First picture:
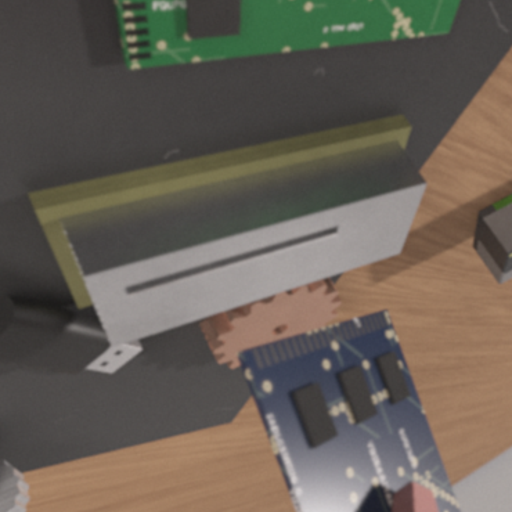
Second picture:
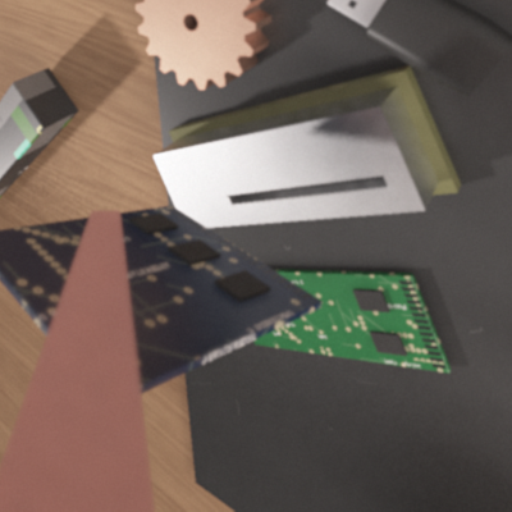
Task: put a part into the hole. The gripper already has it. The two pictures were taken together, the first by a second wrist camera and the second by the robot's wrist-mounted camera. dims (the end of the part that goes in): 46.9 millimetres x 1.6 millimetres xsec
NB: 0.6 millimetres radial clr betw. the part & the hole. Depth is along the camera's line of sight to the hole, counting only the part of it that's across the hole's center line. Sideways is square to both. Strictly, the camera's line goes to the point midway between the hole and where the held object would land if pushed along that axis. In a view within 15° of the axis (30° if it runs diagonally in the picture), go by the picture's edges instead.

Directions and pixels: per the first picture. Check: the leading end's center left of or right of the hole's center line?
right
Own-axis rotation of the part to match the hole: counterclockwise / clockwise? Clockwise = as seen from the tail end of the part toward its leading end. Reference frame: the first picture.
counterclockwise
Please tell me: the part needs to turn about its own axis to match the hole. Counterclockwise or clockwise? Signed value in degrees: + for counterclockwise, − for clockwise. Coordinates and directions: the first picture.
31
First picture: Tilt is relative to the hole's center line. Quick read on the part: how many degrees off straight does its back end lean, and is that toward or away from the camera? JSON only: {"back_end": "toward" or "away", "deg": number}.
{"back_end": "away", "deg": 21}
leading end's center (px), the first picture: x=323, y=327
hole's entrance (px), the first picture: x=240, y=258
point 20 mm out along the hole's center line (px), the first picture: x=280, y=332
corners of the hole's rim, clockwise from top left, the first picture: x=125, y=287, x=339, y=226, x=337, y=234, x=127, y=296
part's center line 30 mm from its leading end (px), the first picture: x=373, y=462
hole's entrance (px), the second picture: x=298, y=192
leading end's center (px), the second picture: x=237, y=250
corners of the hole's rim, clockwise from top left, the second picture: x=227, y=196, x=383, y=176, x=387, y=187, x=230, y=204
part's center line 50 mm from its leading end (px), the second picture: x=78, y=291
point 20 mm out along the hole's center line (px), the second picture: x=265, y=230
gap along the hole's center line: 2.35 cm
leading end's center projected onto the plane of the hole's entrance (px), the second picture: x=278, y=204
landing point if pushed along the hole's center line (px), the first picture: x=274, y=241
